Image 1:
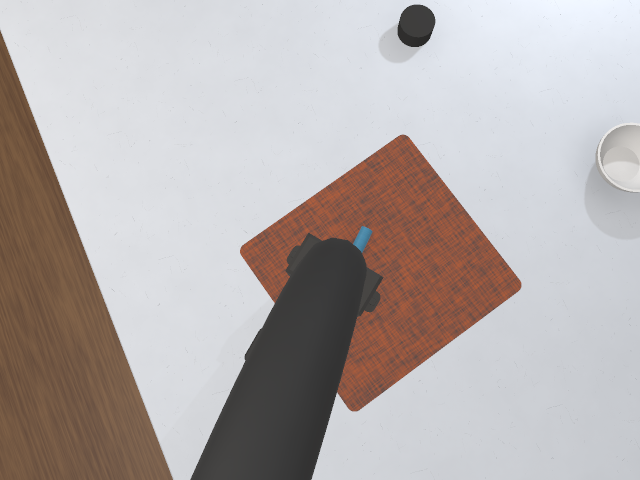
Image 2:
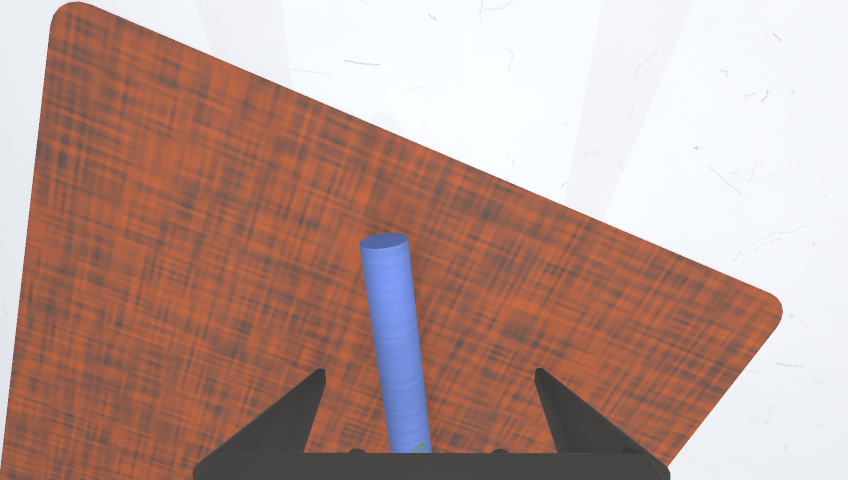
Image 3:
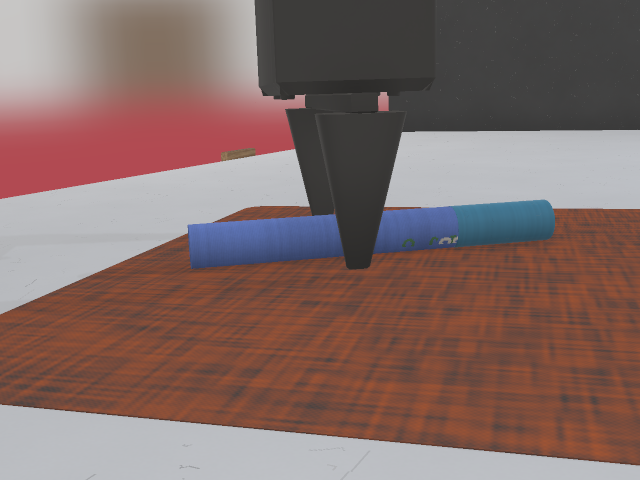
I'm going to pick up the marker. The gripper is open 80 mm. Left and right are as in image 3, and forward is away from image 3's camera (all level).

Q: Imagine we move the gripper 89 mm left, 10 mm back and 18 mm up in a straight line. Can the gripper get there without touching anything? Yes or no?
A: Yes
